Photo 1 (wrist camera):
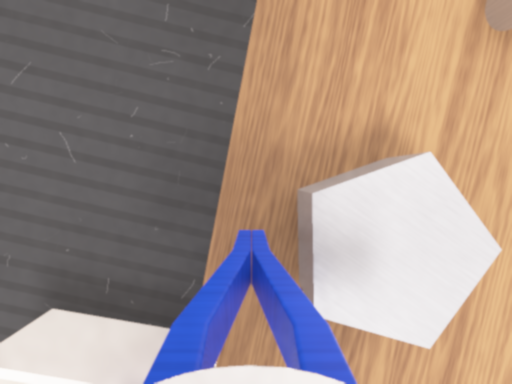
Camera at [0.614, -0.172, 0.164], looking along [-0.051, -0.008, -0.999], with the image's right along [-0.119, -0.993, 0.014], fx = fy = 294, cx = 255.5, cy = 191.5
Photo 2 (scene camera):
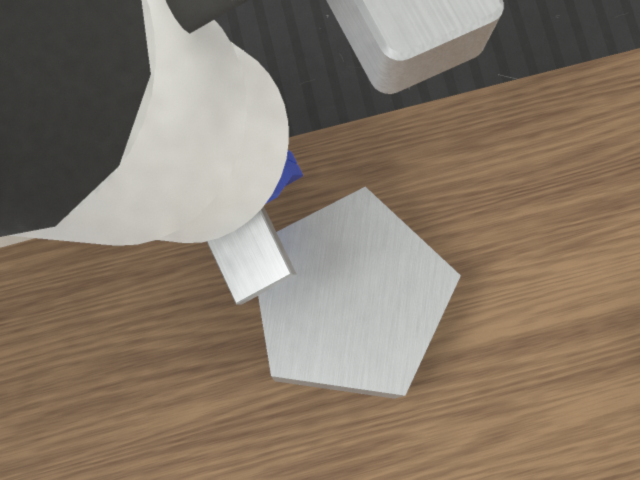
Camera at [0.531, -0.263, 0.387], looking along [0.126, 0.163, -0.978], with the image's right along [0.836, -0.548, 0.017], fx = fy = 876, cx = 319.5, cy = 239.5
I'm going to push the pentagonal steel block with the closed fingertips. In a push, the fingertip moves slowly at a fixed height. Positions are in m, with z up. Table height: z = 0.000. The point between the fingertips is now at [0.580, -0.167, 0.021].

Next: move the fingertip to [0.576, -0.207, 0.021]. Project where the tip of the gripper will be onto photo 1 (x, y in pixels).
[331, 244]

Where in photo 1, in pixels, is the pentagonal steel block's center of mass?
[377, 242]

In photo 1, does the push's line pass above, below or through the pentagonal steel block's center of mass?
Through it

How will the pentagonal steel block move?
It slides along with almost no turn.
